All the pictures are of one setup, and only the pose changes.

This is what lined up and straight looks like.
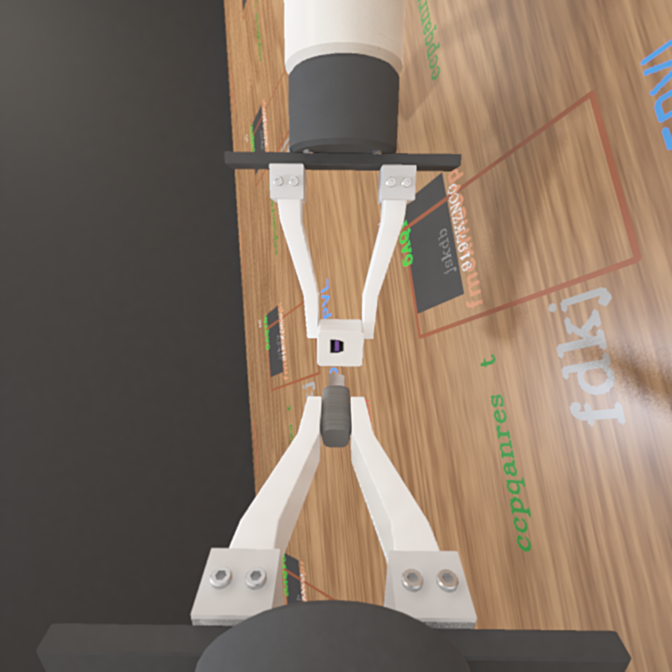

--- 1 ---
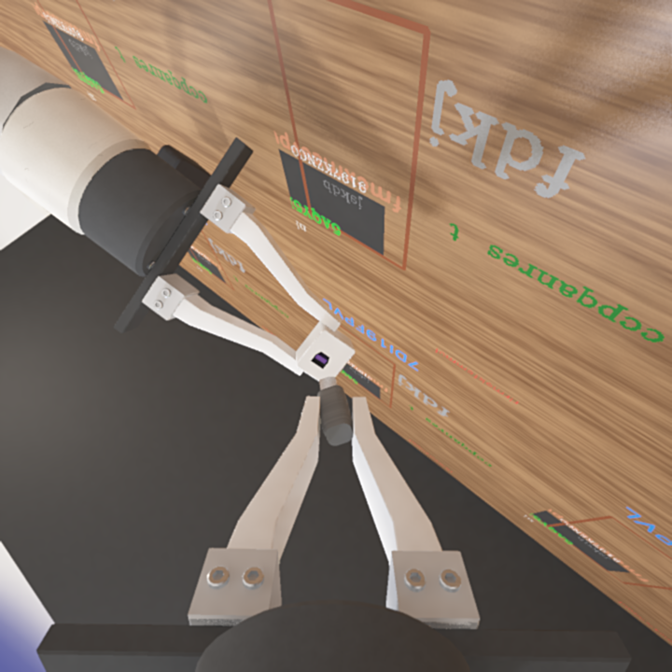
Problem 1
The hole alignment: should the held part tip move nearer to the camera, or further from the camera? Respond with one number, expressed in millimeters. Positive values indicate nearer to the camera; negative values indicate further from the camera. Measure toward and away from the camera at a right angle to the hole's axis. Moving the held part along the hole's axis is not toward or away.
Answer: 2

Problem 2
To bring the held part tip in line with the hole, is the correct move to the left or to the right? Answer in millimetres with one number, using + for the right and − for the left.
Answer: -2

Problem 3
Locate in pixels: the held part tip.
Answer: (329, 384)

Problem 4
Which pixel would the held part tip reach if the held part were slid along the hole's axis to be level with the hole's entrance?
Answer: (324, 362)

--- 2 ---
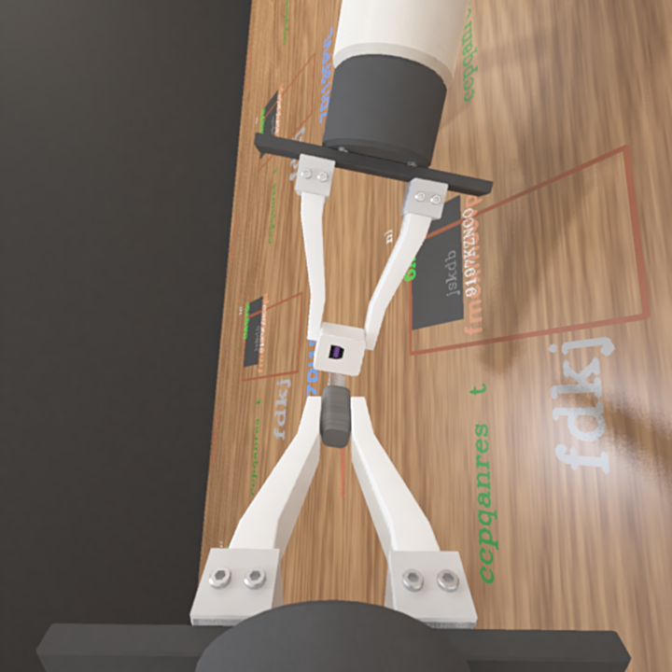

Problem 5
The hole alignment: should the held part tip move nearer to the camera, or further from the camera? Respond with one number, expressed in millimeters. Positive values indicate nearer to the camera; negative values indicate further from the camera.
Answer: 0

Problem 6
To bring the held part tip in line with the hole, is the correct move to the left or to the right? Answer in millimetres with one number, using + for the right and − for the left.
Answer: 0

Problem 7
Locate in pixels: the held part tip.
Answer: (336, 380)

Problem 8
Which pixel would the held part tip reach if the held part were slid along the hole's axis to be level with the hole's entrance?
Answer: (336, 352)

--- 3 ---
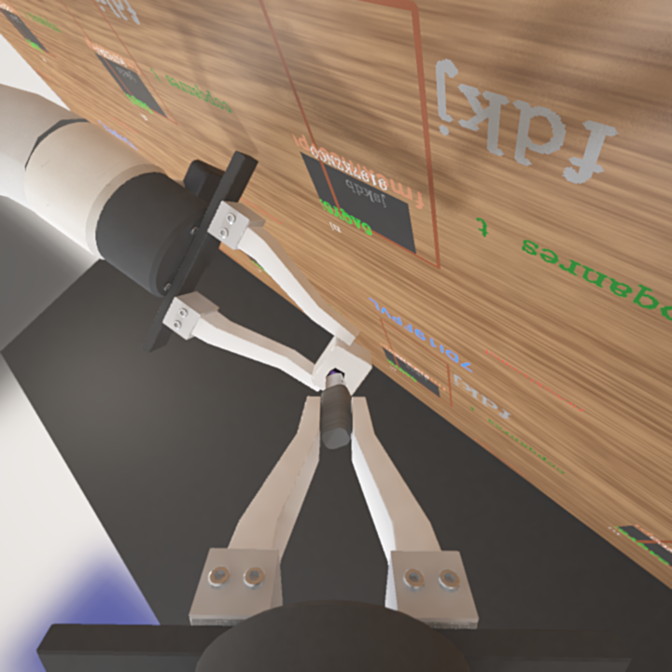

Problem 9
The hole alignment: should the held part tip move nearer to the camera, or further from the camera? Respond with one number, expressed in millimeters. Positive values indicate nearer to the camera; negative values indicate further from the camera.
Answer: -3

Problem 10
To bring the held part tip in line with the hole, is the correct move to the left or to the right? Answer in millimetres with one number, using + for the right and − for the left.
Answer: 0

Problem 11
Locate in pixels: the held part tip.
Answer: (336, 380)

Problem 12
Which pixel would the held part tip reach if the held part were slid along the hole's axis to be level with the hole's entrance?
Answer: (337, 369)

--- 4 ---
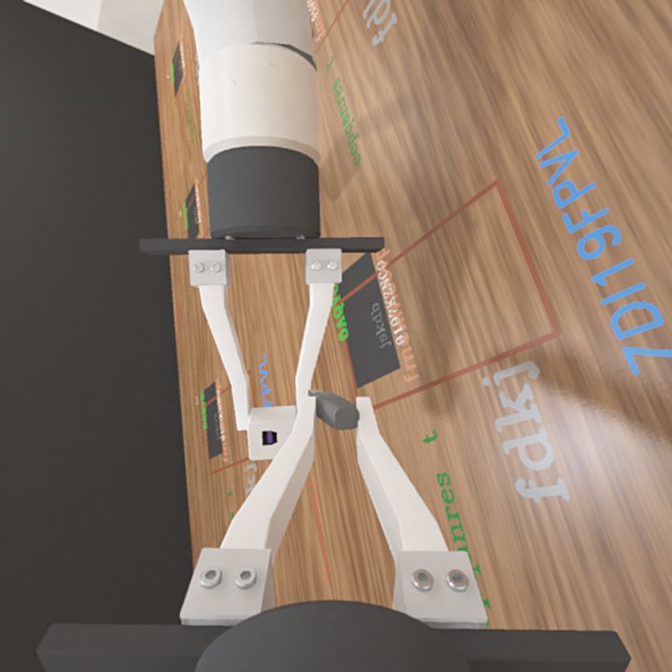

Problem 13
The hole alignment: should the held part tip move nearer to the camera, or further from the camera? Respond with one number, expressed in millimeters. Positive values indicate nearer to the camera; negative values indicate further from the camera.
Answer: -24

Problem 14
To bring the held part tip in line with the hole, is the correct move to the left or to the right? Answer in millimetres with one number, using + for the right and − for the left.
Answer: -23

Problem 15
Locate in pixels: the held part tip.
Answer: (315, 397)

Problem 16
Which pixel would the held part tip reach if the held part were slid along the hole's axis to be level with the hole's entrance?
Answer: (313, 389)

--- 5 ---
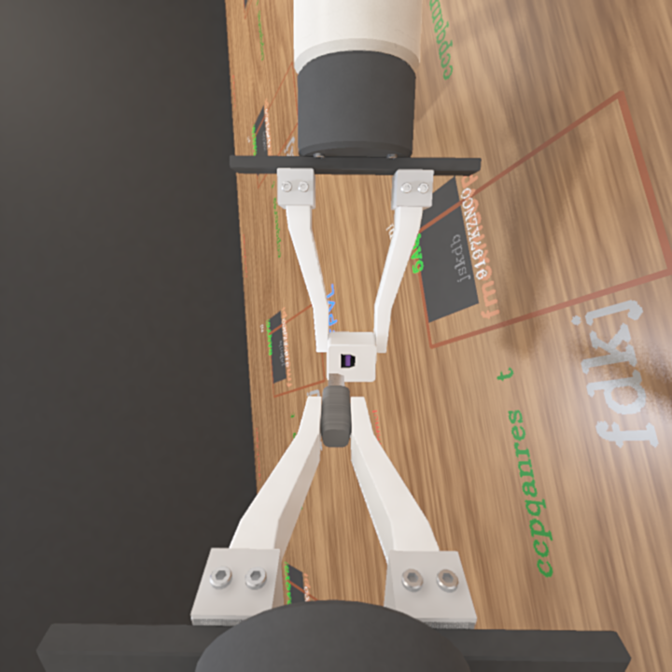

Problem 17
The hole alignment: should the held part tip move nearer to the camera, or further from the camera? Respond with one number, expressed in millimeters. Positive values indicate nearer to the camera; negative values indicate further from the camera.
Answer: -2

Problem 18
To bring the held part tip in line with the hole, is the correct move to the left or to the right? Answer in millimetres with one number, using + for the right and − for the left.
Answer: 6

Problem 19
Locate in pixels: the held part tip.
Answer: (336, 380)

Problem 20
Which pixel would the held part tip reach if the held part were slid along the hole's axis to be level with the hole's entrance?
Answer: (336, 358)
